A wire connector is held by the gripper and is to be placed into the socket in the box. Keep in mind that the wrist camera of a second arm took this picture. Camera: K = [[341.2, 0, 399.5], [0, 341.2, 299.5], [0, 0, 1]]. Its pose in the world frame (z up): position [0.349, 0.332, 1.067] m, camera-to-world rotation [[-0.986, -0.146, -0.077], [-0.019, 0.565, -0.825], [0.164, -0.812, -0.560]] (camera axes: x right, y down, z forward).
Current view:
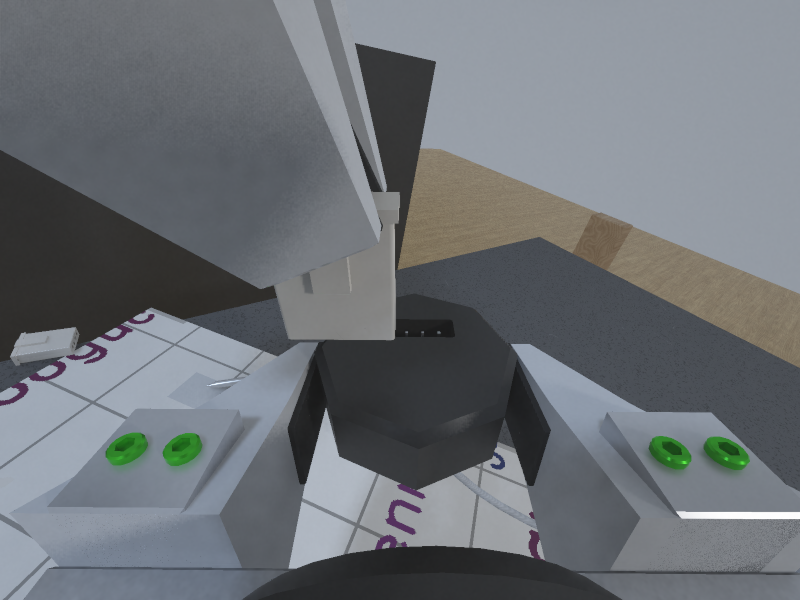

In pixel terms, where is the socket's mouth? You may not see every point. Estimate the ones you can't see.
(414, 327)
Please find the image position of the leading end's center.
(343, 328)
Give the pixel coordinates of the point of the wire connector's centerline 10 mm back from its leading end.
(337, 285)
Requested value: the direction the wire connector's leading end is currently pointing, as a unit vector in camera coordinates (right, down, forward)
[0.00, 0.80, 0.60]
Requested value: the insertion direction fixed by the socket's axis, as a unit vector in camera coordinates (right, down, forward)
[0.00, 0.81, 0.59]
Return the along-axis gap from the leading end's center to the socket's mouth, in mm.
15 mm
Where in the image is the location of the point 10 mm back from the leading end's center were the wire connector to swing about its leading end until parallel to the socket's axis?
(338, 285)
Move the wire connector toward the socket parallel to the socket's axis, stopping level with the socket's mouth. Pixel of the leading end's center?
(350, 379)
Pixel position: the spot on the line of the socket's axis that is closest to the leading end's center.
(416, 280)
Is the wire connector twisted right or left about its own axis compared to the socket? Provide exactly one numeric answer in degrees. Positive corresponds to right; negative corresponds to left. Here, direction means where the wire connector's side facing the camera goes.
0
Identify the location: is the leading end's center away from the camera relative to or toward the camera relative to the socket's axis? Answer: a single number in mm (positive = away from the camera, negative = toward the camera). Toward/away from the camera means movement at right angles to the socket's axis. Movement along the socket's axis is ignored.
-16
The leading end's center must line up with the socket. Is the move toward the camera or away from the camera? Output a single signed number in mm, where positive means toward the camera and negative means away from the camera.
-16
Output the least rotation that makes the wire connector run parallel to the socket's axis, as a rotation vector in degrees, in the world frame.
[1, 0, 0]
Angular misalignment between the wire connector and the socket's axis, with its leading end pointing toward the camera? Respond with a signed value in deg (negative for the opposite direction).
-1
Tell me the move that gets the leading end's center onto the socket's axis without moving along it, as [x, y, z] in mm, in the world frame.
[-14.0, -17.5, 2.8]
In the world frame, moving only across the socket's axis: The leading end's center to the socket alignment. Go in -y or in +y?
-y
